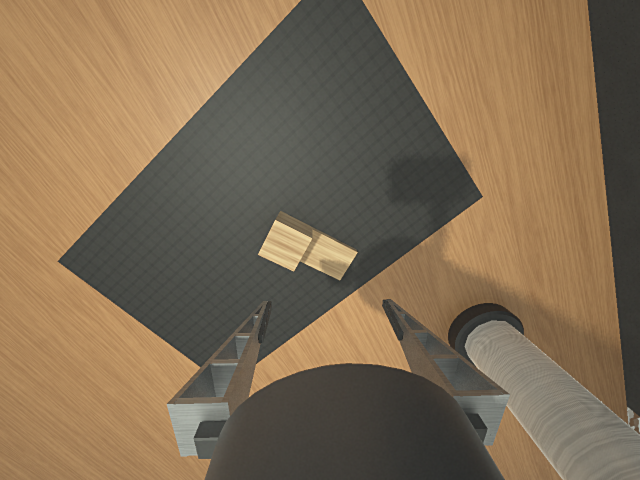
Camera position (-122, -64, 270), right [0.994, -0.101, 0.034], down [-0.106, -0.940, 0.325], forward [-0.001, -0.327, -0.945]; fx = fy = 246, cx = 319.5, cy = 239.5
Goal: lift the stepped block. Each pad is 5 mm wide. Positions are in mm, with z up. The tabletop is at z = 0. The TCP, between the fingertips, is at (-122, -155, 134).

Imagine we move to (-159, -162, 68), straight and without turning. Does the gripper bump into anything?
No

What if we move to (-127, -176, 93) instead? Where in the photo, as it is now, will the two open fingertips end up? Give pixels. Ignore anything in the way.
(277, 298) and (362, 297)

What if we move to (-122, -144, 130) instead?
(270, 286) and (380, 284)
